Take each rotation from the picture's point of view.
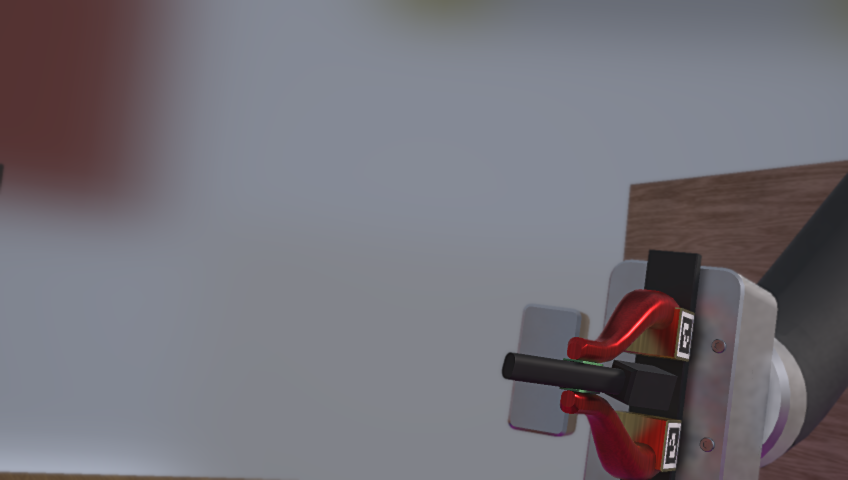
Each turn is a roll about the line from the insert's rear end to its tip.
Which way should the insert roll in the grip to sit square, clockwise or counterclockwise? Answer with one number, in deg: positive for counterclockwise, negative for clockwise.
12

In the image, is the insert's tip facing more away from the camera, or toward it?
Toward
